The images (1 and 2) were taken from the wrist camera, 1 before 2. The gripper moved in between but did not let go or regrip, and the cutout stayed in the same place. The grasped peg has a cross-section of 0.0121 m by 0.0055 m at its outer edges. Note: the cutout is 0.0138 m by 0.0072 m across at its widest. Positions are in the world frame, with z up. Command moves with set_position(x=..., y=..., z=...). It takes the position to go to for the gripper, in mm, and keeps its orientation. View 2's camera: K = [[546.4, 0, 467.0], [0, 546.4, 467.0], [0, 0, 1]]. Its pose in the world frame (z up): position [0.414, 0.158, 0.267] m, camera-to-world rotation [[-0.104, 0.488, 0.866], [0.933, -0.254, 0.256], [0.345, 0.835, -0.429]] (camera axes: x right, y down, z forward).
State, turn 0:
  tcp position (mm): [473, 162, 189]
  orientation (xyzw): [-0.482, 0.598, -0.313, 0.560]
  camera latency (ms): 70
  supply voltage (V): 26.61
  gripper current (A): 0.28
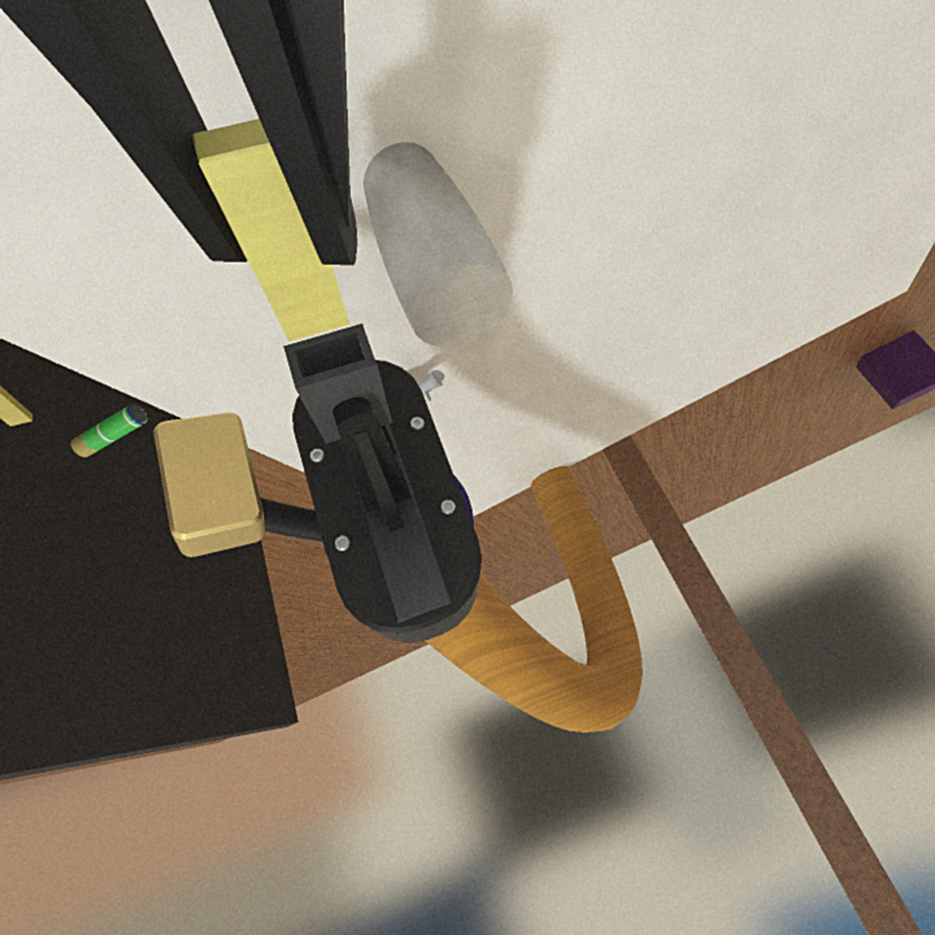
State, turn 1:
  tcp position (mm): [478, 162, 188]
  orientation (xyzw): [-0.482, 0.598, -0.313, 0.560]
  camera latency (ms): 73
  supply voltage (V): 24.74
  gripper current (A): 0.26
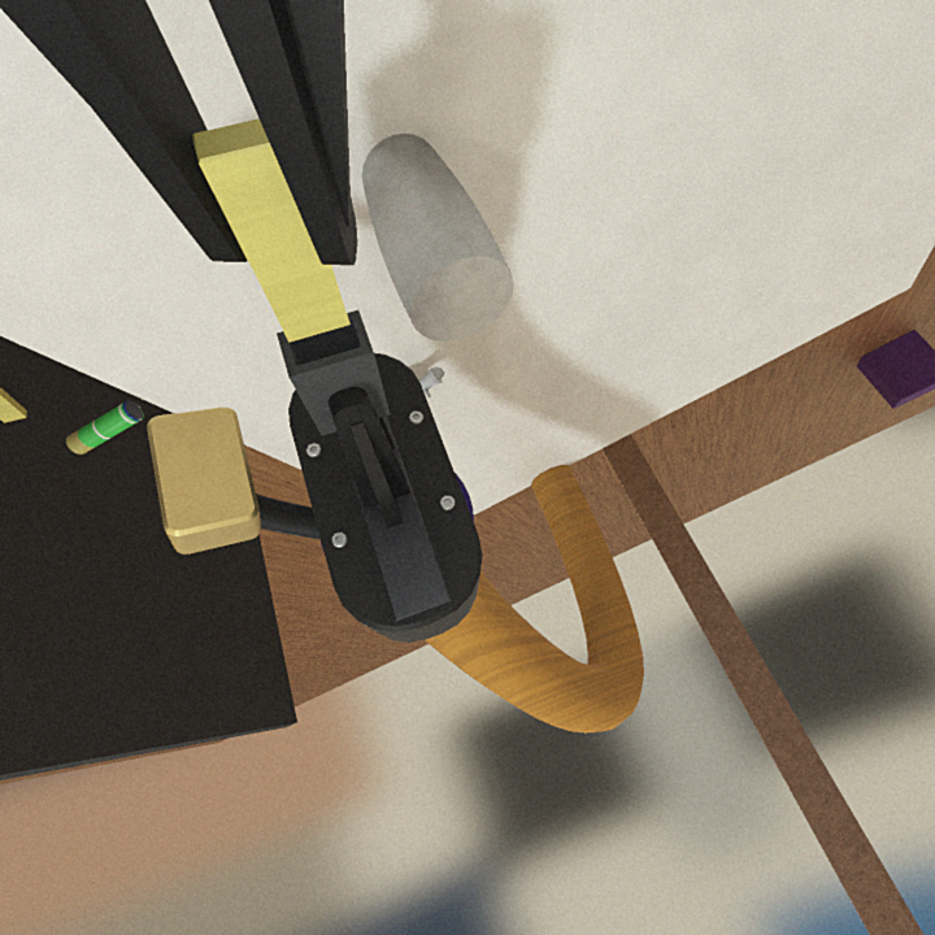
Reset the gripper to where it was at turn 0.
set_position(x=473, y=162, z=189)
